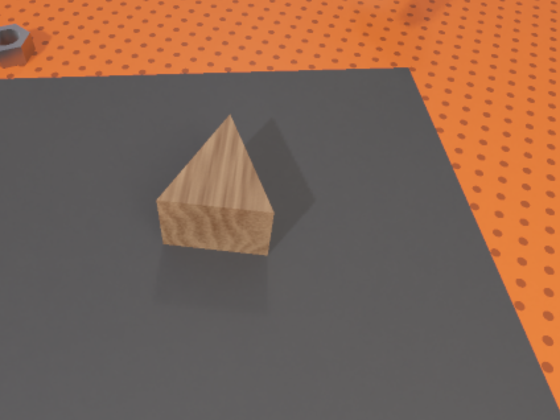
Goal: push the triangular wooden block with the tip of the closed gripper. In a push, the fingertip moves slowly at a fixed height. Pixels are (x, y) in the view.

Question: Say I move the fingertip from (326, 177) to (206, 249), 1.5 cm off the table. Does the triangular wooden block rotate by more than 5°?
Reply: Yes.
